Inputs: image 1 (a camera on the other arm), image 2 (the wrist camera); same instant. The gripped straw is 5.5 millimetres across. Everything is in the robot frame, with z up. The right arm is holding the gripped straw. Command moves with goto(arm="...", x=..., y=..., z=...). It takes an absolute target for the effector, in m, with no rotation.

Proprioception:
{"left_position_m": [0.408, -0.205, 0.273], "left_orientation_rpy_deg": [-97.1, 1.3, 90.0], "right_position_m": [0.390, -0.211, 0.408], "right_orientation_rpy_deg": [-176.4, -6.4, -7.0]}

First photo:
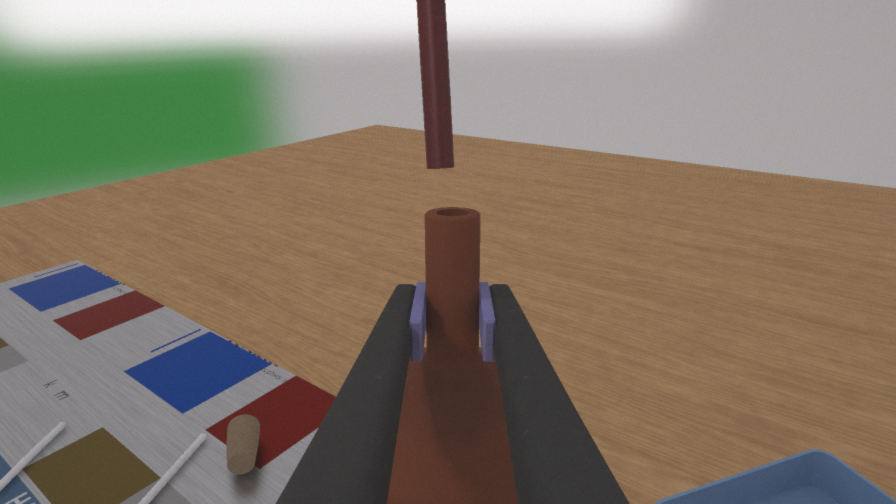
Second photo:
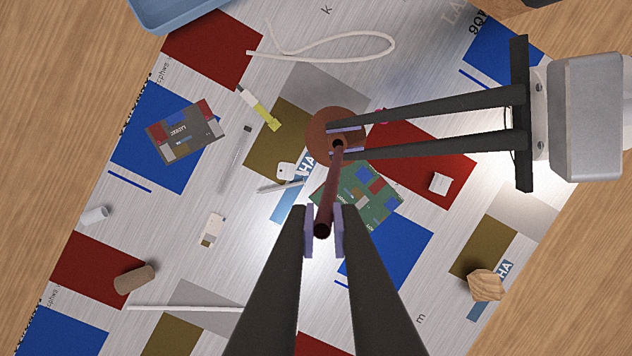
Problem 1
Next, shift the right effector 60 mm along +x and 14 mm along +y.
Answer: goto(arm="right", x=0.450, y=-0.197, z=0.408)
